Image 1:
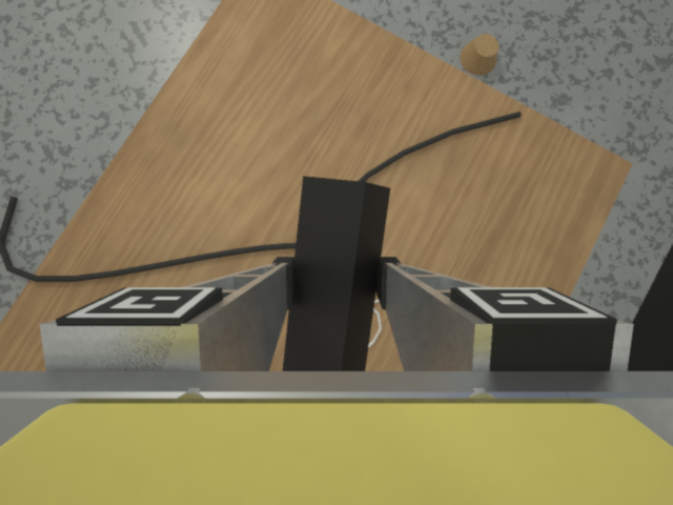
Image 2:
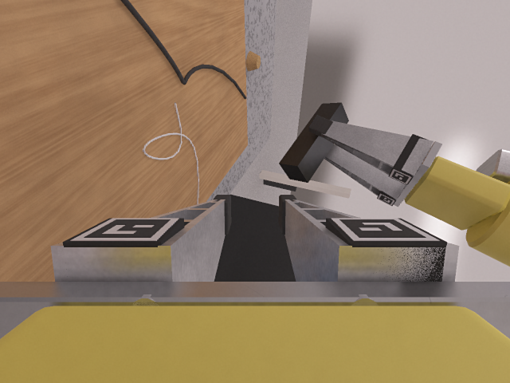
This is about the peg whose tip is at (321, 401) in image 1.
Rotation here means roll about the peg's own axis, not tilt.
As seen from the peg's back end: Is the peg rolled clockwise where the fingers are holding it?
Yes
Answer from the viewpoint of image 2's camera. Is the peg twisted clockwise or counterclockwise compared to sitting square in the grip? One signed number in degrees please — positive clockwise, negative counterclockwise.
-28
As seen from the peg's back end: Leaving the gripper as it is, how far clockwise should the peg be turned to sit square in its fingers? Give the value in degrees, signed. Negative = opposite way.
-28
